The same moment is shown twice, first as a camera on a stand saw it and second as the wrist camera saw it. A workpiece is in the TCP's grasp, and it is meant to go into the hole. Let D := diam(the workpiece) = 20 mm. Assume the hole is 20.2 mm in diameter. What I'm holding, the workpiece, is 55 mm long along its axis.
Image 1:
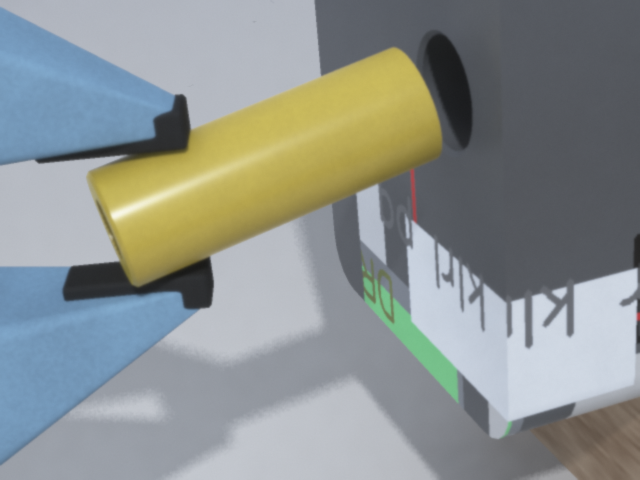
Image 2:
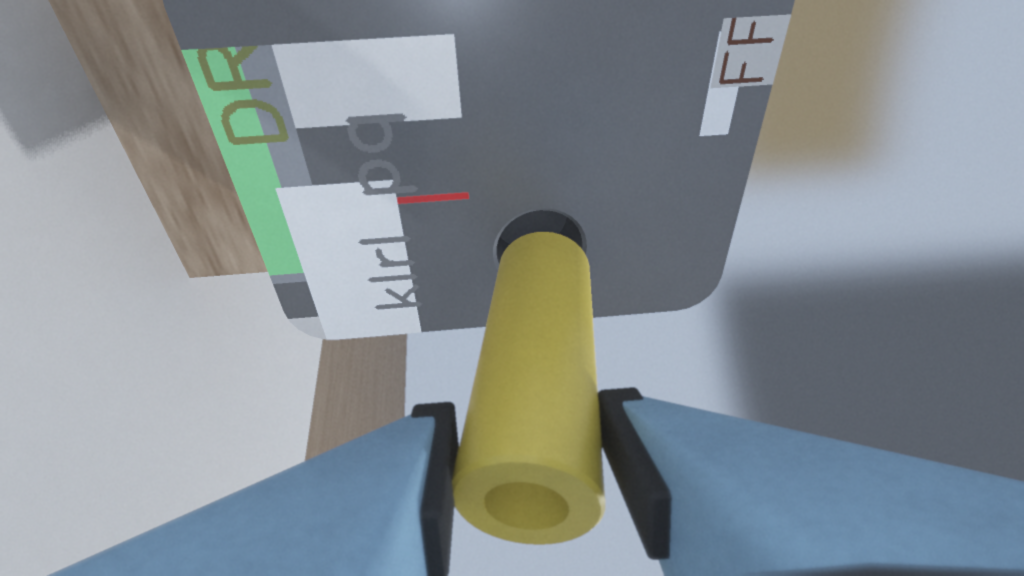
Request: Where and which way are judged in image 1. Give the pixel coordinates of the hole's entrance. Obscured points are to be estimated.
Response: (443, 94)
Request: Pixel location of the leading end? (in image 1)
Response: (413, 103)
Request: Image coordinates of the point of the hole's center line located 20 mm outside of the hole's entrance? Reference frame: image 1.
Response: (333, 117)
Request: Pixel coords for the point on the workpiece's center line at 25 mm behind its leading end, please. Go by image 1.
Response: (278, 160)
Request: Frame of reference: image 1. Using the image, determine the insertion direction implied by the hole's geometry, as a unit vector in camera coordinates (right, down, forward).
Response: [0.93, -0.22, 0.29]
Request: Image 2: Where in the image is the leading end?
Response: (543, 271)
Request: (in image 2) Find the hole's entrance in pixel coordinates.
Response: (540, 251)
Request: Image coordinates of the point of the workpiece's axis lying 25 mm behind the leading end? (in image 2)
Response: (538, 348)
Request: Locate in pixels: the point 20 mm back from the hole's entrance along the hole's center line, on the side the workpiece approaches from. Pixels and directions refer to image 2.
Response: (554, 303)
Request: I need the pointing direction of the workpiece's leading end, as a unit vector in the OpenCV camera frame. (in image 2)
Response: [0.11, -0.57, 0.81]
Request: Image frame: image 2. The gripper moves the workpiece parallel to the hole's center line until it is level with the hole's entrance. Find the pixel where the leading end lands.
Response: (539, 257)
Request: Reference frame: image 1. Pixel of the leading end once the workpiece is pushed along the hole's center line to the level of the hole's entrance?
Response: (447, 96)
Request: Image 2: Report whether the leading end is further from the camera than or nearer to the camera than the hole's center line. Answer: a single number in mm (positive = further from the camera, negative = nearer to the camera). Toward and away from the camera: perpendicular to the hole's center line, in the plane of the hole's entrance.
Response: 1.4
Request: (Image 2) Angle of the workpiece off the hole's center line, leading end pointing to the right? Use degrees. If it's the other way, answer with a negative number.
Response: 11
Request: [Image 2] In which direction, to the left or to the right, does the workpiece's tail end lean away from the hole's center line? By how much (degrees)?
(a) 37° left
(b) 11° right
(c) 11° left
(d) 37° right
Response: c
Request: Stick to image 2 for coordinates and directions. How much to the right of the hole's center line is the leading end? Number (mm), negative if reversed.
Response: -0.4
